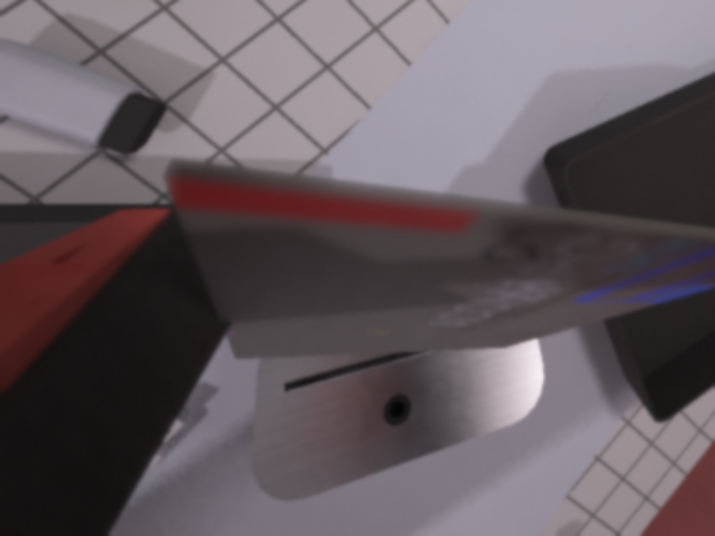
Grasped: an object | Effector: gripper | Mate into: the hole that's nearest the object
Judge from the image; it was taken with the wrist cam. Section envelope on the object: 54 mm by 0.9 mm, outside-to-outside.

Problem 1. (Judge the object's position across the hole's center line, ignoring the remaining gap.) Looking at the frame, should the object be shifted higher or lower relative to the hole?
Lower

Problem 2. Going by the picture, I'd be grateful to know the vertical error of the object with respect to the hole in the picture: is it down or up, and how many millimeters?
Up, 1.0 mm

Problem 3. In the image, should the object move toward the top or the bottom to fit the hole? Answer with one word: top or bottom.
bottom

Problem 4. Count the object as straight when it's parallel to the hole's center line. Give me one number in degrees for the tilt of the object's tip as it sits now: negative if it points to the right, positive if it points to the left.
+16.0°

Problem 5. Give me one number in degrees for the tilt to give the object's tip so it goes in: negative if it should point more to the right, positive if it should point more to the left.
-16.0°

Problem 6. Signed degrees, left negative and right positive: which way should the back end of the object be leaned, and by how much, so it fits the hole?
-16.0°

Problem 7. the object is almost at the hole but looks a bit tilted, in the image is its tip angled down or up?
its tip is angled down.

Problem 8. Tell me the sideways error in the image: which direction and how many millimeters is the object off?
Right, 2.4 mm

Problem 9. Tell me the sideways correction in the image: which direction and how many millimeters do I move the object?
Left, 2.4 mm

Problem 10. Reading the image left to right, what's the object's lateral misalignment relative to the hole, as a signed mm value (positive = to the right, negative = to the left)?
+2.4 mm

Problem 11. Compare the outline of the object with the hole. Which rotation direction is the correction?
Counterclockwise

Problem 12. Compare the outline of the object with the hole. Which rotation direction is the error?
Clockwise

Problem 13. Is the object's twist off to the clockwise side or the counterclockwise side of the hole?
clockwise
